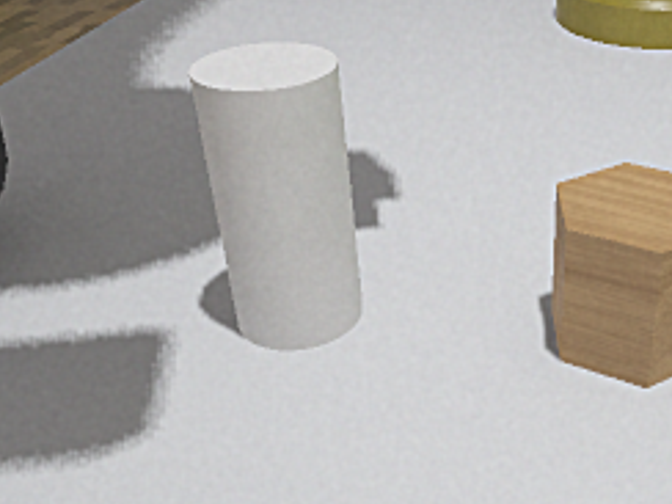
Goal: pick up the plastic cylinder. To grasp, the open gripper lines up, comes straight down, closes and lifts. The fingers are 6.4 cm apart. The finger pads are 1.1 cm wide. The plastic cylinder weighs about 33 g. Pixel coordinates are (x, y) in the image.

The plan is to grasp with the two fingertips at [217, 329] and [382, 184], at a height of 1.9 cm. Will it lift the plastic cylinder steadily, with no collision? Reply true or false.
true
